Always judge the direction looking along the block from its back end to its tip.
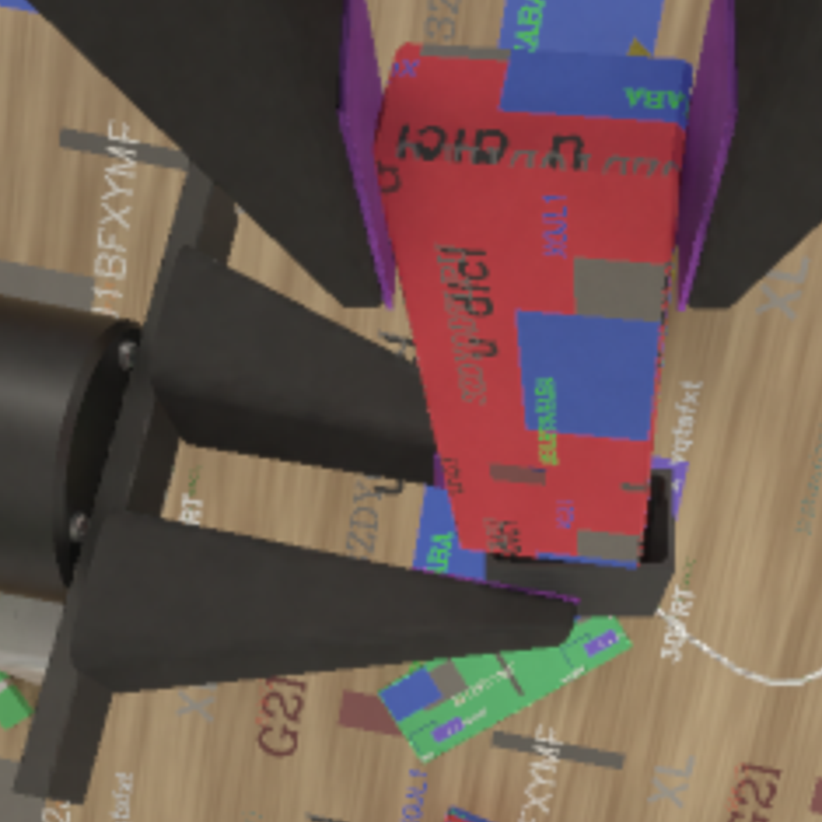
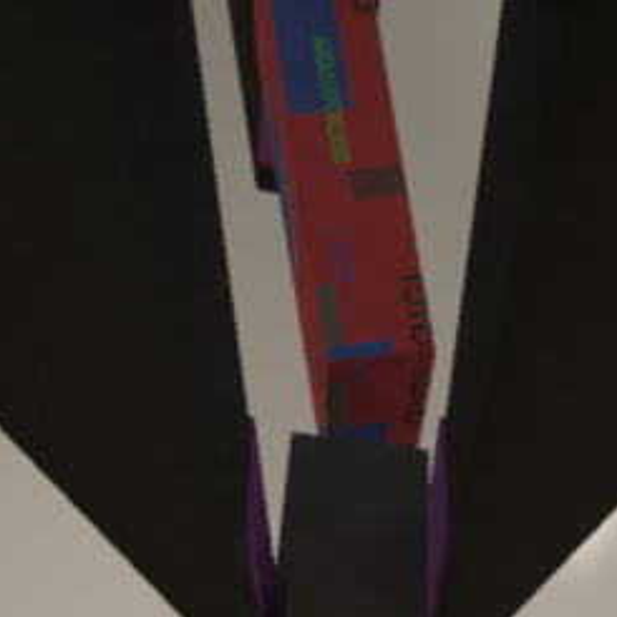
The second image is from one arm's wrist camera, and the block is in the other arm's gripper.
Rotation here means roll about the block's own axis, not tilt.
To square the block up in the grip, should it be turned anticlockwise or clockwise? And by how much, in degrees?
8 degrees anticlockwise
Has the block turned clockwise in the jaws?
yes
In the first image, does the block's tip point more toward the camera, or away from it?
away
